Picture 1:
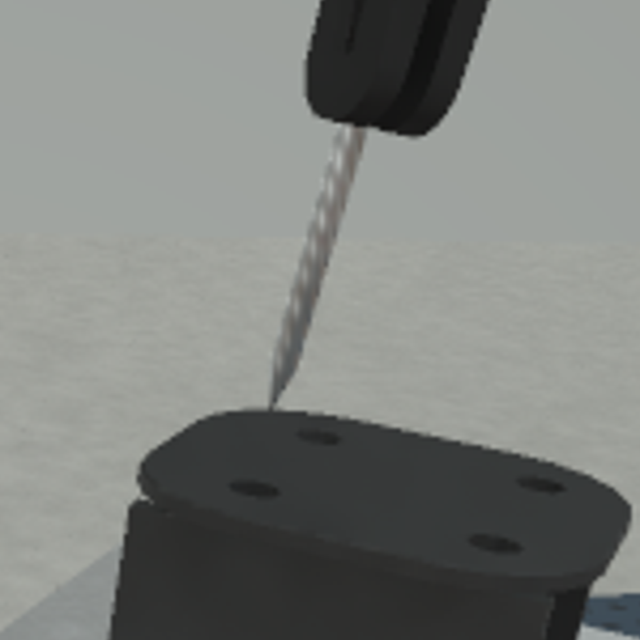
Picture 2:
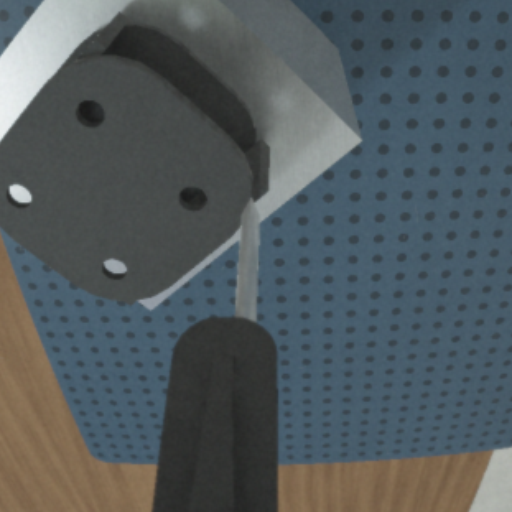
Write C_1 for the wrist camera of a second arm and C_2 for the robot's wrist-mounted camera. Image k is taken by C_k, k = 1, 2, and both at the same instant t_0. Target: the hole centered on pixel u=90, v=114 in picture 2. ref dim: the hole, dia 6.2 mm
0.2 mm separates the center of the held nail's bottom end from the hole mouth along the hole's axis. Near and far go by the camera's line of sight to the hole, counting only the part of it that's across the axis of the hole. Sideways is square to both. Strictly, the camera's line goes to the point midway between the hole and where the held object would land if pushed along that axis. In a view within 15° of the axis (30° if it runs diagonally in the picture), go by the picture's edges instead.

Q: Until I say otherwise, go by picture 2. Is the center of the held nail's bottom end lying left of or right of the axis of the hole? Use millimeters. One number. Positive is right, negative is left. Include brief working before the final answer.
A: Tip at (251, 198), hole at (90, 114)
Gap along the axis ≈ 0.2 mm
Pushed straight in, it lands at (251, 198)
Its miss has a component of 180.3 px right
Scale that way ≈ 4.86 px/mm
Offset = 180.3 / 4.86 = 37.1 mm
Final answer: 37.1
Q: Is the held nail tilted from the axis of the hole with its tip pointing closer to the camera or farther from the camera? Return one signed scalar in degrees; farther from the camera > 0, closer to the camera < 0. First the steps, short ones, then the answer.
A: If it were straight, the held nail would be seen about 32° from end-on
It's seen about 39° from end-on
Its rear end leans 39 - 32 = 7° farther from the camera, so its tip points closer to the camera
Final answer: -7
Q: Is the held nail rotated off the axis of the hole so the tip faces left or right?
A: Left
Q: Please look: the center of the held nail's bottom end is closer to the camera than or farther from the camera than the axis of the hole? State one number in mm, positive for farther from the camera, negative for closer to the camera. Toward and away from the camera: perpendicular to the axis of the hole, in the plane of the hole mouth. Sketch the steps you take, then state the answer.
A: Picture 2: tip at (251, 198), hole at (90, 114)
Picture 1: tip at (270, 407), hole at (254, 489)
Let g be the gap along the axis, d the offset away from picture 2's camera, and s the offset to the right in picture 2
s ≈ 37.1 mm
In picture 2 it looks -2.9 mm out along the axis: 0.49 g + 0.83 d - 0.26 s = -2.9
In picture 1 it looks 11.0 mm out along the axis: 0.96 g + 0.06 d + 0.28 s = 11.0
Solving: g = 0.1 mm, d = 8.0 mm
Final answer: 8.0
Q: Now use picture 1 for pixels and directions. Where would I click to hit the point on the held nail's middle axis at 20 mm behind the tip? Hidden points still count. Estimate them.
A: (314, 259)
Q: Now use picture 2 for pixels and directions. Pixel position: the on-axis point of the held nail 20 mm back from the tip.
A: (248, 266)
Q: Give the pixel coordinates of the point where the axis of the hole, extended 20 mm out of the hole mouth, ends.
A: (60, 162)
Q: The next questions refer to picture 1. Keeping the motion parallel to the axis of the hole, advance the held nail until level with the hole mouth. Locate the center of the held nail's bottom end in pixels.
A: (270, 409)
